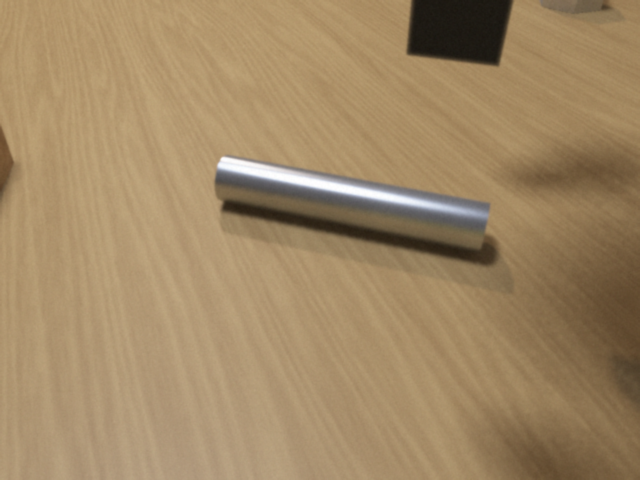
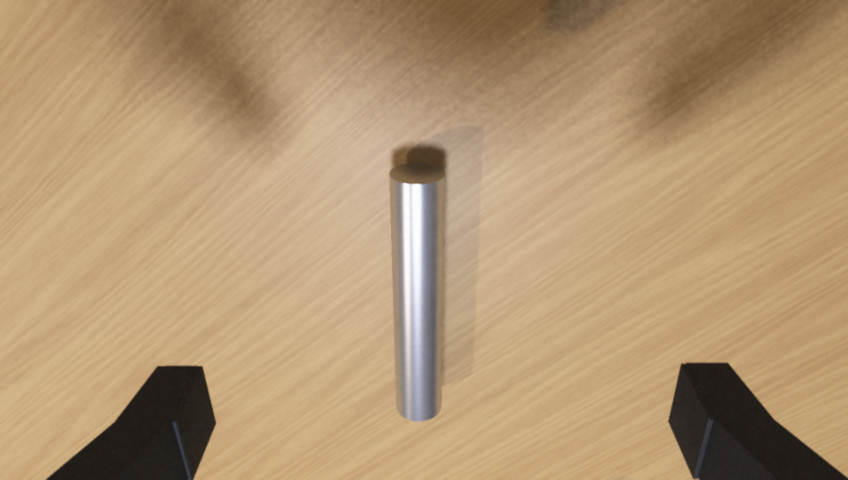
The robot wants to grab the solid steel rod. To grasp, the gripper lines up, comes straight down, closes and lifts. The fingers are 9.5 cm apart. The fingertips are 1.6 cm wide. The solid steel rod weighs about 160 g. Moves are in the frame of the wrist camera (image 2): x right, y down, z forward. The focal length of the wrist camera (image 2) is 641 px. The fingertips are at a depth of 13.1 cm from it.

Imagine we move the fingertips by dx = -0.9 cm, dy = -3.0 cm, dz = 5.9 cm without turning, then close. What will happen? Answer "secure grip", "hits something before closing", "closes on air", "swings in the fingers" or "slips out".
closes on air

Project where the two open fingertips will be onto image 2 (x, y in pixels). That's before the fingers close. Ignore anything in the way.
(246, 248) and (566, 245)

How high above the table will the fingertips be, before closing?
2.1 cm

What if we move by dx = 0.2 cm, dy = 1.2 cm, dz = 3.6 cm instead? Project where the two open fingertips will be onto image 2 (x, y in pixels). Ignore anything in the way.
(263, 408) and (627, 406)

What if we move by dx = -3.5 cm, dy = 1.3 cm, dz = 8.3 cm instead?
(187, 374) and (470, 372)

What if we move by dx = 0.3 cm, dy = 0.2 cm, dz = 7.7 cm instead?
(298, 345) and (591, 343)

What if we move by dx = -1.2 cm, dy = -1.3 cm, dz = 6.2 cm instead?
(239, 303) and (553, 300)
